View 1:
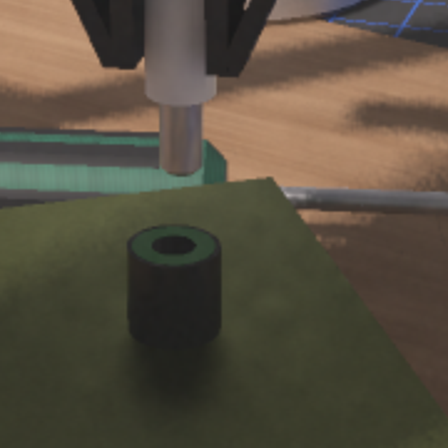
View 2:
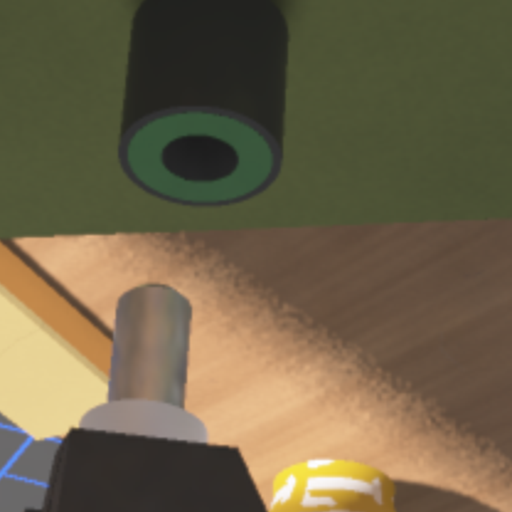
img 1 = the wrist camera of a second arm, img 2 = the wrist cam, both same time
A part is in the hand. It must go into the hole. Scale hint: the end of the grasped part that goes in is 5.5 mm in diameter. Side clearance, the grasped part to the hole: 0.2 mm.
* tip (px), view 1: (181, 170)
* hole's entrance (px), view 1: (173, 245)
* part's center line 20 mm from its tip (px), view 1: (180, 25)
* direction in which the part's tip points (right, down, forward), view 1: [0.03, 0.94, 0.34]
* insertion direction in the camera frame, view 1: [0.03, 0.94, 0.34]
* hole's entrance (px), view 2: (199, 158)
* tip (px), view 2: (155, 297)
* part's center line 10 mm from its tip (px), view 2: (144, 418)
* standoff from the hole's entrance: 12 mm
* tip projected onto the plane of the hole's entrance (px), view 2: (167, 163)
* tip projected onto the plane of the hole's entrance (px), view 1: (181, 254)
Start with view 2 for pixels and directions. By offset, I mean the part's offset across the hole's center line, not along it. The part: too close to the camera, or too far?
Too far
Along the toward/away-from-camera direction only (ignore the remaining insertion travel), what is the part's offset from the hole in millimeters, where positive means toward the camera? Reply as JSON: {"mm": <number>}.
{"mm": -1}
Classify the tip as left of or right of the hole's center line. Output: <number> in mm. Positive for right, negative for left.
-2
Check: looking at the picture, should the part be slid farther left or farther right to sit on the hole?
Farther right
